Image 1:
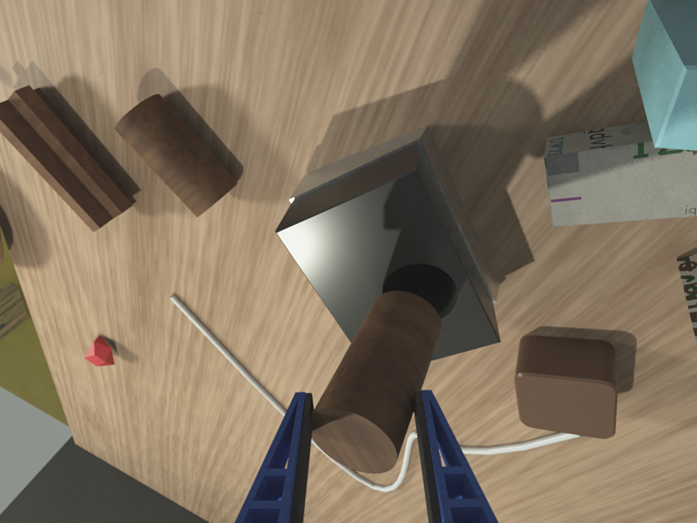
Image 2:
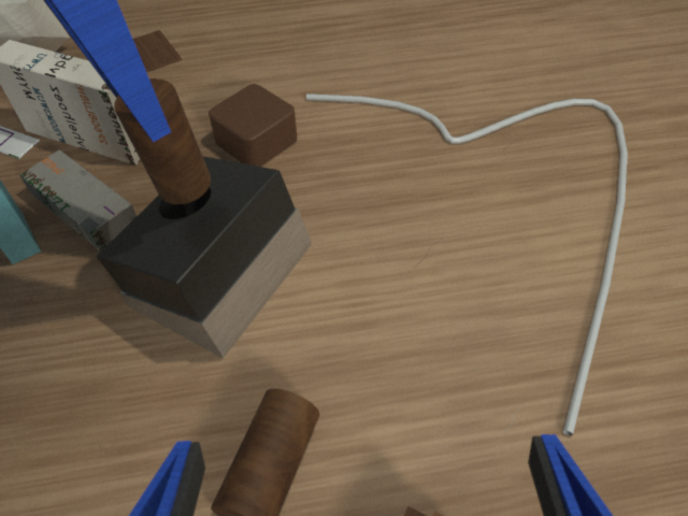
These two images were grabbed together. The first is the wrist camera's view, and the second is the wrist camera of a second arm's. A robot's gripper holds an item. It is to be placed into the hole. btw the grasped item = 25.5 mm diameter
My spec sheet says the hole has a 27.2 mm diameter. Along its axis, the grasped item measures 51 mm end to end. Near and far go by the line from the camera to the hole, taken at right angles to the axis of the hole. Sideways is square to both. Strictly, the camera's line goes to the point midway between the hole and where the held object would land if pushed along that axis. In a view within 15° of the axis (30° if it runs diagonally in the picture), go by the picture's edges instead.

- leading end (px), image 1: (405, 320)
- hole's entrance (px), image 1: (419, 294)
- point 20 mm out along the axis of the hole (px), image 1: (418, 331)
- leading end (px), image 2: (184, 183)
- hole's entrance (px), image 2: (184, 200)
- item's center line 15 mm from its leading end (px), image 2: (173, 161)
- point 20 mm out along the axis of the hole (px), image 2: (166, 168)
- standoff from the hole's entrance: 11 mm
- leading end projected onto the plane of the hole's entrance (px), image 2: (193, 201)
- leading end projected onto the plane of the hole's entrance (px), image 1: (406, 301)
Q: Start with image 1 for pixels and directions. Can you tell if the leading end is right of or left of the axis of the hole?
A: left
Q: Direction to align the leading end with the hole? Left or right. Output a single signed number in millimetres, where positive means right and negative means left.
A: 5
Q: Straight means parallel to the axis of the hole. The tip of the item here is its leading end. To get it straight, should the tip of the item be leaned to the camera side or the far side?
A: Lean it 2° to the far side.
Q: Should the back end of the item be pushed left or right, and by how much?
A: Right, 14°
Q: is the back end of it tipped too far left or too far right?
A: left
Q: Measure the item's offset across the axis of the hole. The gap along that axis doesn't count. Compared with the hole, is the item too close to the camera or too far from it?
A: Too far
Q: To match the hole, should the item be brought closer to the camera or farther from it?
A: Closer
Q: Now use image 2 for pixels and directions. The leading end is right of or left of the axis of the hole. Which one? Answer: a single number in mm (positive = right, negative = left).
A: 4
